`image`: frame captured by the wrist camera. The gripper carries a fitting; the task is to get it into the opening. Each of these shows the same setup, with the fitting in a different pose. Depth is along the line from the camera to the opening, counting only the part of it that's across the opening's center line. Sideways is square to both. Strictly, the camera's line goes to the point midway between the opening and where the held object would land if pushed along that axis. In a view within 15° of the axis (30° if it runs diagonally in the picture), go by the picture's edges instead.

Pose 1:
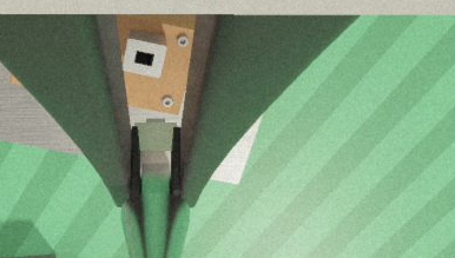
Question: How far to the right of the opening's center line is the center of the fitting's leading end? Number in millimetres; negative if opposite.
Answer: +4

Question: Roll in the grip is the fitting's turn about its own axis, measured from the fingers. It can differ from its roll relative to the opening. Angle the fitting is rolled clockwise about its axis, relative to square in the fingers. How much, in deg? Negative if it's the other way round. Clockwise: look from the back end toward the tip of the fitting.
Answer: 0

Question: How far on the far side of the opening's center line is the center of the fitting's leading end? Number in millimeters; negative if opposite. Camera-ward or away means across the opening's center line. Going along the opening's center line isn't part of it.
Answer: +1

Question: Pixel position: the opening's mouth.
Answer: [144, 58]

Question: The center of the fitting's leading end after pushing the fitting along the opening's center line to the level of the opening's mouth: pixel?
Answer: [155, 60]

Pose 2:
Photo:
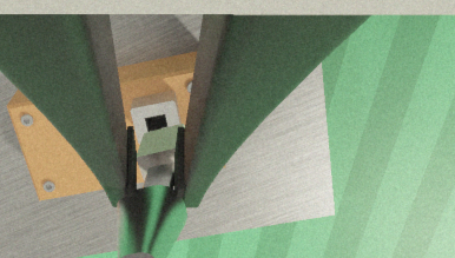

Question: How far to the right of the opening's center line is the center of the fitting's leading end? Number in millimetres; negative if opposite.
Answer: +5

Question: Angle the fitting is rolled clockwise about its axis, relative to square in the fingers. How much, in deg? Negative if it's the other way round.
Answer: -18

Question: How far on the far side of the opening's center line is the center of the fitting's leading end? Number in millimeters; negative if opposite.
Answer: -2

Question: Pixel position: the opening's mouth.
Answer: [156, 123]

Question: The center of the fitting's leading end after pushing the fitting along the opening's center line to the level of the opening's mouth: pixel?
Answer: [172, 117]

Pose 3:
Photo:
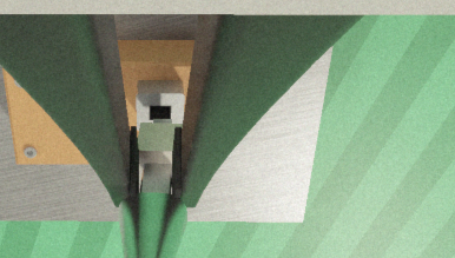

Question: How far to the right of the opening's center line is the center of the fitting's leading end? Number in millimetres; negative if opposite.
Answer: +1

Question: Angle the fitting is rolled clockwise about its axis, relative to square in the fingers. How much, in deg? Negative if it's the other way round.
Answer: 0

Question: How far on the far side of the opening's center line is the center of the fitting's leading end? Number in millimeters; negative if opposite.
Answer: +1

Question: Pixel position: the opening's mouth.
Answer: [160, 112]

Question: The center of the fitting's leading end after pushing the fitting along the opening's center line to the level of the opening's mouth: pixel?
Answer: [162, 116]

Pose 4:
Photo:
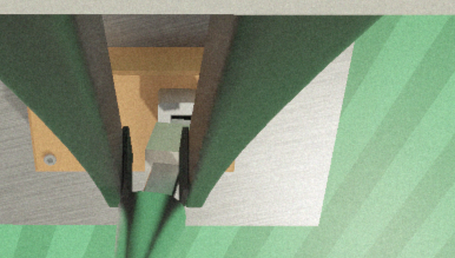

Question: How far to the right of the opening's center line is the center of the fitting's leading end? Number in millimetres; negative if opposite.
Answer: 0

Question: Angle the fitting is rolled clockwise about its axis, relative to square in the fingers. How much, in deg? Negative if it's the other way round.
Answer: 0

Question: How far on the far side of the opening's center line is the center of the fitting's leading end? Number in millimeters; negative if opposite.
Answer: -1

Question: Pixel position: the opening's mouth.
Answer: [181, 121]

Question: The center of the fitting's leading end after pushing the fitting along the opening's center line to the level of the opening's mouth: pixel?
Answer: [180, 117]

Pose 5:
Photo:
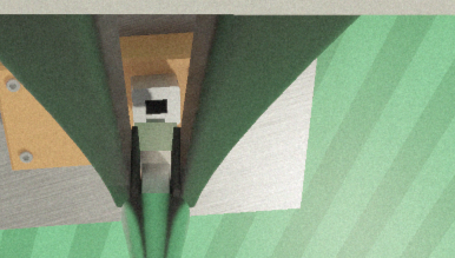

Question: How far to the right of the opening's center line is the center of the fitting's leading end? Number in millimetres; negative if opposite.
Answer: -1

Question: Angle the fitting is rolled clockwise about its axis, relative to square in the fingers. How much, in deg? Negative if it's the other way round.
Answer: 0

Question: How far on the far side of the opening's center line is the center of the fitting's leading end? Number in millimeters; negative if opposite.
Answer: +3

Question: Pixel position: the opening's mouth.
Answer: [156, 107]

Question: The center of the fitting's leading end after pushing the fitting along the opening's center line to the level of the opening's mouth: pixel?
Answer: [154, 115]

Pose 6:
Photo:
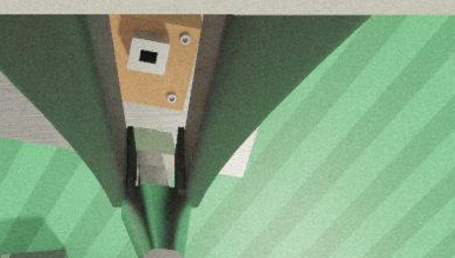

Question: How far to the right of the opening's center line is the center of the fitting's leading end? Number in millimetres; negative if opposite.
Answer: 0

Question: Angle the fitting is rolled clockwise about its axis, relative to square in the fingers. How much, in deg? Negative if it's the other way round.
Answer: +11

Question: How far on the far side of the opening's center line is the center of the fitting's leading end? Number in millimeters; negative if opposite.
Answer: +1

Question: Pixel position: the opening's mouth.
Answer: [148, 56]

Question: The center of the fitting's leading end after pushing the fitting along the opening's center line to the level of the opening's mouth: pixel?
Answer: [148, 59]

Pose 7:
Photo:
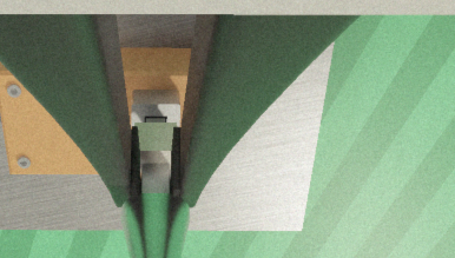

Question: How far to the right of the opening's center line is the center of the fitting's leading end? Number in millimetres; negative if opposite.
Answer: 0

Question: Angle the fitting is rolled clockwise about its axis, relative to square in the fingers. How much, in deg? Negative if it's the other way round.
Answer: 0

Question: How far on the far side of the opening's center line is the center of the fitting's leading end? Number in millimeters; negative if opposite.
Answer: 0

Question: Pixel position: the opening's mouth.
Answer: [155, 123]

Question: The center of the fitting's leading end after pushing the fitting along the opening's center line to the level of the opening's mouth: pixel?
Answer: [155, 123]

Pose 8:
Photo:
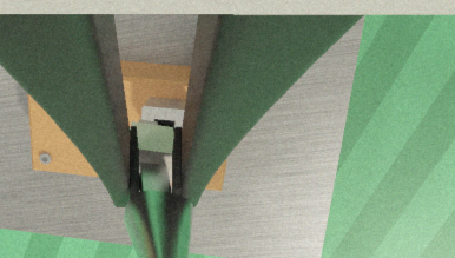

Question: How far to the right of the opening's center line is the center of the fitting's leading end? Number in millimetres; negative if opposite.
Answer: -5

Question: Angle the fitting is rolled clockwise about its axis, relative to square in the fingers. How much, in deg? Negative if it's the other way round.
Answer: +12

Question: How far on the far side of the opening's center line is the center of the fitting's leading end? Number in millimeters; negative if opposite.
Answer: -1

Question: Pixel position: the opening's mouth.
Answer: [164, 127]

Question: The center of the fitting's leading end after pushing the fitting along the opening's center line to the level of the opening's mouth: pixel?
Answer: [152, 115]
